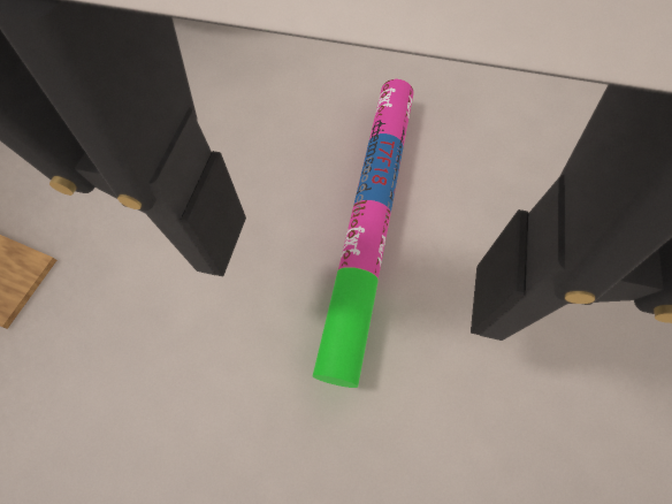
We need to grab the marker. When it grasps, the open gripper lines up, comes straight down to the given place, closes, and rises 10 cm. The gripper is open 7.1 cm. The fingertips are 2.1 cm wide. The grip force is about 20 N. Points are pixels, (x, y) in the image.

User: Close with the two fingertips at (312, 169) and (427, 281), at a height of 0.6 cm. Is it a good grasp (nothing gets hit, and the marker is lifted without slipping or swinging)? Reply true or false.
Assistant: true
